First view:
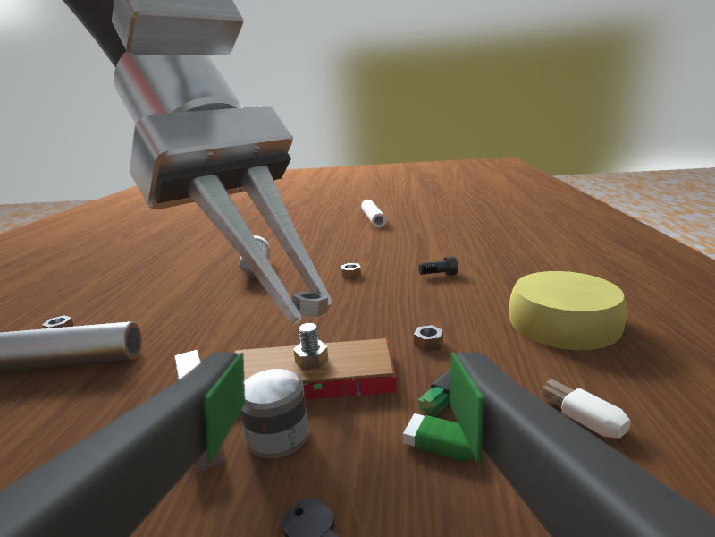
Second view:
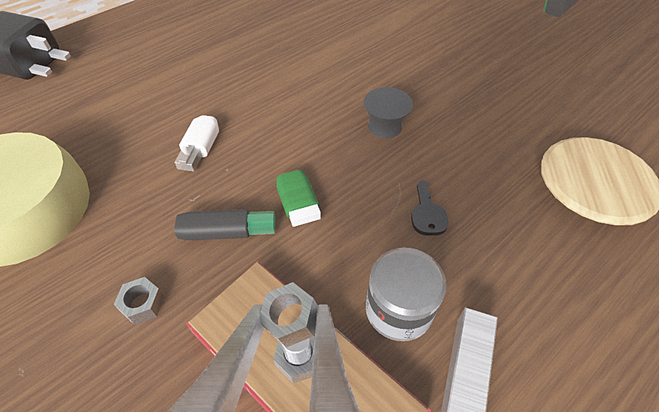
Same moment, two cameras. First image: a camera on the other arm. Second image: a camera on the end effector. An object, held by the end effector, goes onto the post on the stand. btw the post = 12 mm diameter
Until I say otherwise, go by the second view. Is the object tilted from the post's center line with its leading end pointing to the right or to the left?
right
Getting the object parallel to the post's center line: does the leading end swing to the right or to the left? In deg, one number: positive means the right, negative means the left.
-12.9
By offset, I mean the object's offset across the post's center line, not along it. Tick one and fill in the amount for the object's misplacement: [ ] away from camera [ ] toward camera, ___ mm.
Away from camera, 3.2 mm
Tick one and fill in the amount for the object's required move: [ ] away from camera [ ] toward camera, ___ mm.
Toward camera, 3.2 mm
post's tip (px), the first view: (307, 327)
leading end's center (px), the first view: (309, 311)
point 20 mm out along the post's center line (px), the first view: (304, 298)
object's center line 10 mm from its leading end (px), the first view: (310, 296)
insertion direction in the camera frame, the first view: [0.07, 0.93, 0.35]
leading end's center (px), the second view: (293, 319)
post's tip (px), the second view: (295, 338)
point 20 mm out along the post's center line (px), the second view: (292, 319)
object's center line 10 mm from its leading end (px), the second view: (285, 309)
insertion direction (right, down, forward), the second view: [0.00, 0.60, 0.80]
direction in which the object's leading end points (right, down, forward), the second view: [0.23, 0.58, 0.78]
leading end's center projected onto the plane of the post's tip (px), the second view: (295, 330)
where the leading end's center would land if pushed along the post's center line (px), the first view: (311, 328)
